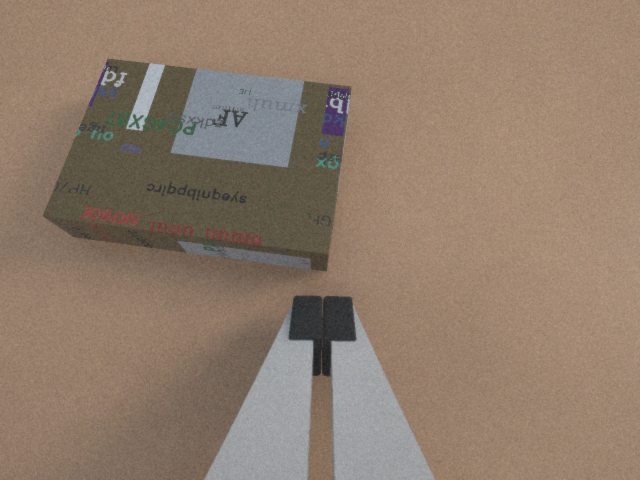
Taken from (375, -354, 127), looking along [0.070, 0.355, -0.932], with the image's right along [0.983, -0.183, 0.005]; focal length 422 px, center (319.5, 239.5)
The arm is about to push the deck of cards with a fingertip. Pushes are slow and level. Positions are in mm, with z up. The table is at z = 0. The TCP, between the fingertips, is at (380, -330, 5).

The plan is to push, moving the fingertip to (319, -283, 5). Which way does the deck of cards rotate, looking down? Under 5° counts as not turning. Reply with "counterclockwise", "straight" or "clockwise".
clockwise

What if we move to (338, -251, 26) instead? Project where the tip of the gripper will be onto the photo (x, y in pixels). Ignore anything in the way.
(137, 70)

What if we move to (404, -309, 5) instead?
(385, 233)
